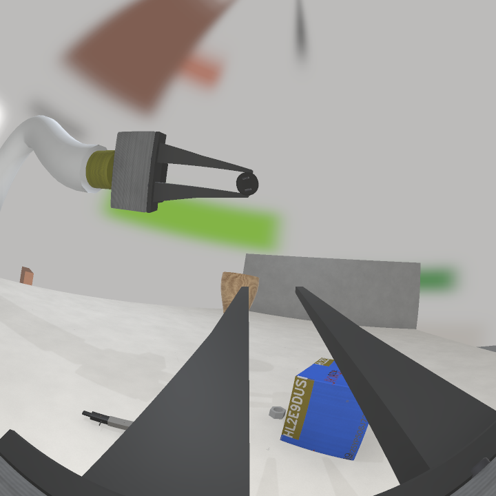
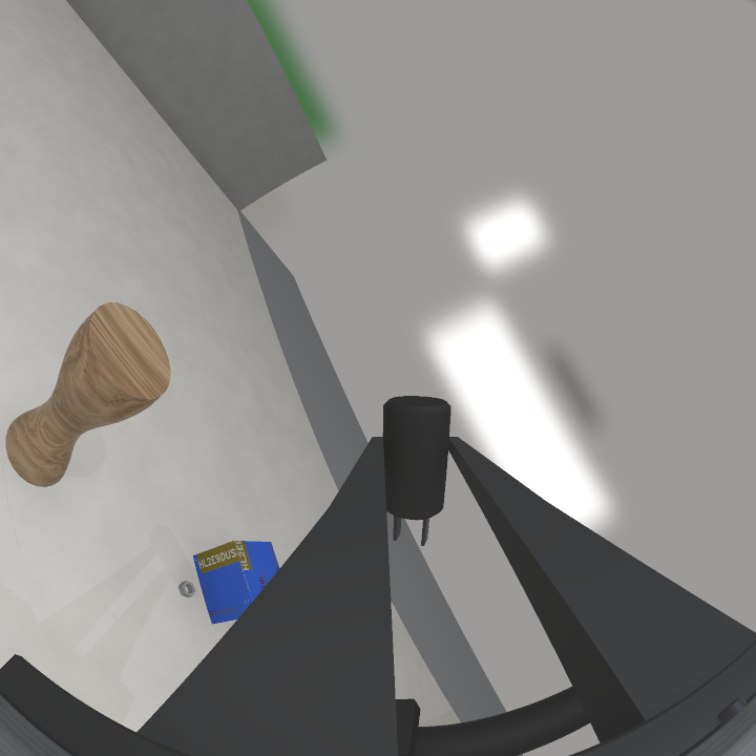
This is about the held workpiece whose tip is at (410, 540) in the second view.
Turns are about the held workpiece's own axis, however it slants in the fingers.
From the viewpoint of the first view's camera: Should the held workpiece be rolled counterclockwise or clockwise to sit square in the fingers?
Clockwise
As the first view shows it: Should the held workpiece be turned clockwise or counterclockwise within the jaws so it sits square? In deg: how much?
Clockwise, 21.0 deg
